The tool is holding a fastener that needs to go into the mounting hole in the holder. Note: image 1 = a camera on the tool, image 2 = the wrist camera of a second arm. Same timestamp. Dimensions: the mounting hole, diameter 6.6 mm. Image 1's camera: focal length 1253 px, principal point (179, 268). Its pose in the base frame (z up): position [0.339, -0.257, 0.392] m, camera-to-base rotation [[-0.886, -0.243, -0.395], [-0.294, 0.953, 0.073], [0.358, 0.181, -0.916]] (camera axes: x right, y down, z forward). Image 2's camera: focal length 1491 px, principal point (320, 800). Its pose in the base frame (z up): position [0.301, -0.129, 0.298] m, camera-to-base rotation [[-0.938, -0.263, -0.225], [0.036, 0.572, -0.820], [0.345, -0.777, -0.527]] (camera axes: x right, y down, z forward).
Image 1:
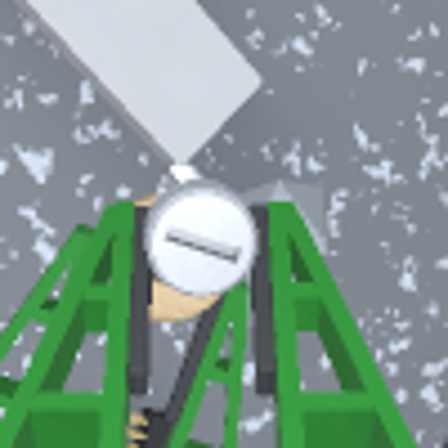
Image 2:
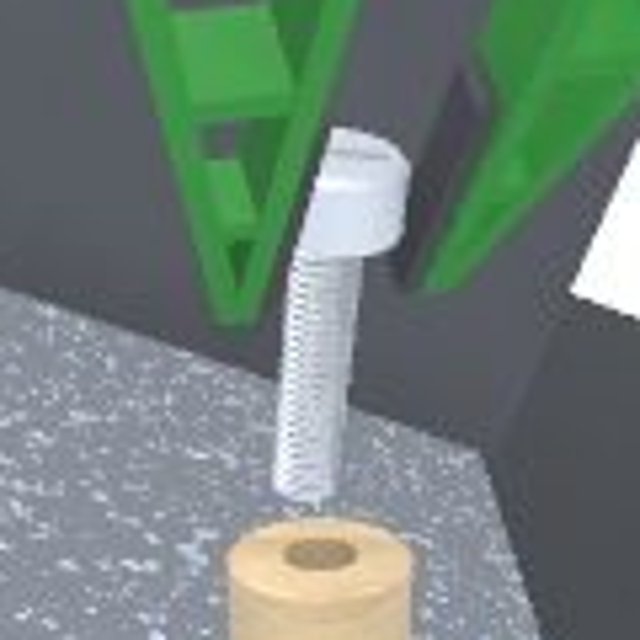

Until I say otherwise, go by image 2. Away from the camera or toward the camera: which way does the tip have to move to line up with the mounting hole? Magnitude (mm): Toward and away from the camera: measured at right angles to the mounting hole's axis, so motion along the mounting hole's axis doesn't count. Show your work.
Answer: Tip at (303, 485), mounting hole at (320, 554)
Gap along the axis ≈ 2.4 mm
Pushed straight in, it lands at (303, 510)
Its miss has a component of 44.3 px away from the camera
Scale that way ≈ 4.78 px/mm
Offset = 44.3 / 4.78 = 9.3 mm
So: toward, 9.3 mm
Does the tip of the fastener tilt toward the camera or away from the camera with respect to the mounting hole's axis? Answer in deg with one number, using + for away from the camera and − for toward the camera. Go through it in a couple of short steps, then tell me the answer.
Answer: If it were straight, the fastener would be seen about 67° from end-on
It's seen about 58° from end-on
Its back end leans 67 - 58 = 9° toward the camera, so its tip points away from the camera
So: 9
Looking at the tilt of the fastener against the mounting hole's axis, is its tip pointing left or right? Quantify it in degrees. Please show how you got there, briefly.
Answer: Tip at (303, 485)
20 mm back along its center line: (325, 271)
If it were straight, that would be at (302, 256)
The difference has a component of 23.1 px right
At about 12.26 px/mm, that's 23.1 / 12.26 = 1.9 mm
Its back end leans asin(1.9 / 20) = 5° that way, so its tip points left
So: left, 5°
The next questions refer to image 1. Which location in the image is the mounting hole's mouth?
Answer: (168, 259)
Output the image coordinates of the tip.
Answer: (182, 186)
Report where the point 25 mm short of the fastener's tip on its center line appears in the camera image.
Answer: (199, 234)
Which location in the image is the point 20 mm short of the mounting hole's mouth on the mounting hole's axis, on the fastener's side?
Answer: (172, 273)
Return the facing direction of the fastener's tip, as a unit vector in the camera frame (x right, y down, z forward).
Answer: [-0.07, -0.26, 0.96]
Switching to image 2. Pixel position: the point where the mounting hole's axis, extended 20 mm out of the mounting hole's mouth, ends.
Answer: (320, 320)
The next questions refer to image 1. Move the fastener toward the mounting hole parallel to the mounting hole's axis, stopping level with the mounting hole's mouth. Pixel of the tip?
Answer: (181, 186)
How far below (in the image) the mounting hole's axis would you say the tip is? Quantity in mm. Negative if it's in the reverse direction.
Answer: -9.2
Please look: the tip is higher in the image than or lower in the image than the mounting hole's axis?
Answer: higher
